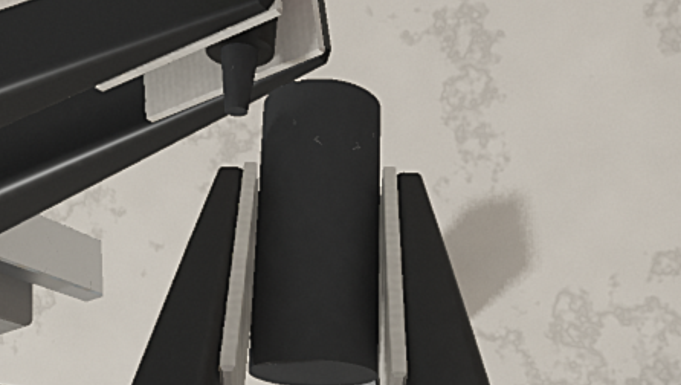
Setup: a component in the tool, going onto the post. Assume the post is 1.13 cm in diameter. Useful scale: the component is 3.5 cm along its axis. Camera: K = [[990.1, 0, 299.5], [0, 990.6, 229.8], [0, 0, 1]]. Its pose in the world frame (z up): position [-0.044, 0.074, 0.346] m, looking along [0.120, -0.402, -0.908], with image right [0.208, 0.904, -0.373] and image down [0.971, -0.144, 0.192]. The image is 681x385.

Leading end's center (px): (322, 106)
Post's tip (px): (236, 111)
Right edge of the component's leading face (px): (380, 109)
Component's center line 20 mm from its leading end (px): (317, 252)
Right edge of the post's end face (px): (248, 112)
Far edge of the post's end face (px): (236, 116)
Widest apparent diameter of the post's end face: 24 px
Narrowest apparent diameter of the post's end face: 10 px
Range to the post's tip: 14.3 cm
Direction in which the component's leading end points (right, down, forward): [0.04, -0.93, 0.35]
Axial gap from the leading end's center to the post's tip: 5 mm
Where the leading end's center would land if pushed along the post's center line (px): (323, 74)
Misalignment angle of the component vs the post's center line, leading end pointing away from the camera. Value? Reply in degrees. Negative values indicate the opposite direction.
+2.6
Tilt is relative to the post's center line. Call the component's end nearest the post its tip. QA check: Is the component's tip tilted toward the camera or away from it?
The tip is tilted 2.6° away from the camera.
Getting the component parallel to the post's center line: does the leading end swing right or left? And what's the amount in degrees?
Left, 0.3°
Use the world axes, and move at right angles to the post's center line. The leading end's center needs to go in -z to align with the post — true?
Yes
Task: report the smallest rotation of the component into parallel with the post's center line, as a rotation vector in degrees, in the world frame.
[1, 2, -1]
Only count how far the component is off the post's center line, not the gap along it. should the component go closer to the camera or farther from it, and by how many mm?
farther from the camera, 13 mm
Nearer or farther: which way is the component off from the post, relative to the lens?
Nearer
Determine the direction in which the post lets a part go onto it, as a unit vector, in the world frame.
[-0.88, 0.04, -0.48]
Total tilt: 2.6°
